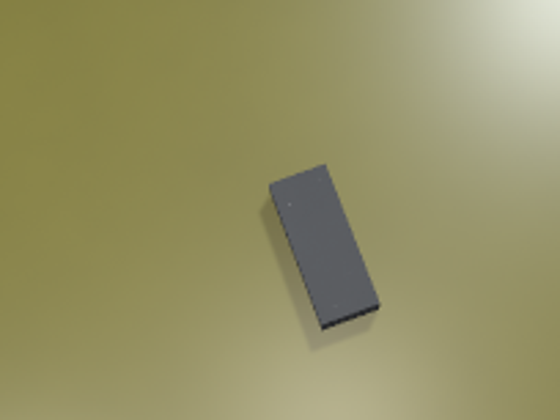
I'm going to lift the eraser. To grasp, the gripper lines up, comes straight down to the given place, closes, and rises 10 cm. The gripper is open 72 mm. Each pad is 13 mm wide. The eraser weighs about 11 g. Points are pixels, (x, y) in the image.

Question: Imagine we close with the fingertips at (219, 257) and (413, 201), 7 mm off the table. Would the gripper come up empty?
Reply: No
